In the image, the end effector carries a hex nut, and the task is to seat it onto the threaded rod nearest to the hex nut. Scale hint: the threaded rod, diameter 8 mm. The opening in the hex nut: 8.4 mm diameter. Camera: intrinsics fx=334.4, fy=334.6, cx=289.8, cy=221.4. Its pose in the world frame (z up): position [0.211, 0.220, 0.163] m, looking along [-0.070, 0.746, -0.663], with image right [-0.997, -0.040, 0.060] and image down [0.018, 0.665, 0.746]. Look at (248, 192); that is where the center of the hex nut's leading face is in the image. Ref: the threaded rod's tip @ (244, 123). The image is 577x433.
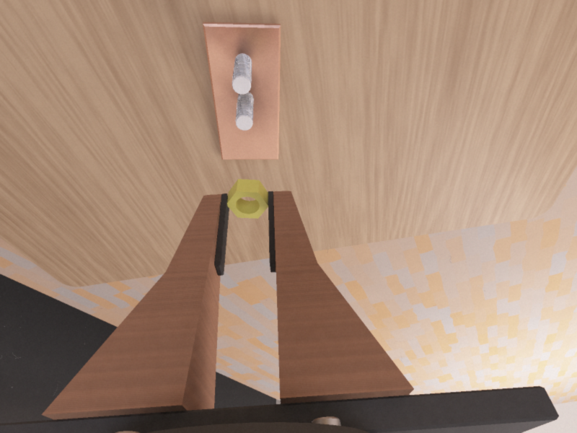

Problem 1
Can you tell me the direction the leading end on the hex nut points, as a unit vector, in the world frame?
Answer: [-0.05, 0.02, -1.00]
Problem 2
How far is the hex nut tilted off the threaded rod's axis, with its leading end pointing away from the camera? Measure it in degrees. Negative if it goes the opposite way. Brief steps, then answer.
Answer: If it were straight, the hex nut would be seen about 43° from end-on
It's seen about 43° from end-on
Its rear end leans 43 - 43 = 0°
Final answer: 0
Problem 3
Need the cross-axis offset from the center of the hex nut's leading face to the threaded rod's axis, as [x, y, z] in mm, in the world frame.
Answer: [3.2, 0.2, 0.0]
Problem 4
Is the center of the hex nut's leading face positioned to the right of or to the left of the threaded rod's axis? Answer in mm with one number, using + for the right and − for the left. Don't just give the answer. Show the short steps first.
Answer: Leading end at (248, 192), threaded rod at (244, 123)
Gap along the axis ≈ 46.1 mm
Pushed straight on, it lands at (251, 122)
Its miss has a component of 7.1 px to the right
Scale that way ≈ 2.21 px/mm
Offset = 7.1 / 2.21 = 3.2 mm
Final answer: 3.2
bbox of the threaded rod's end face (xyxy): [235, 115, 252, 130]
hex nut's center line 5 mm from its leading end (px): (247, 202)
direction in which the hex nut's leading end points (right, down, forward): [-0.01, -0.74, 0.68]
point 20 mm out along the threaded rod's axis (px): (242, 149)
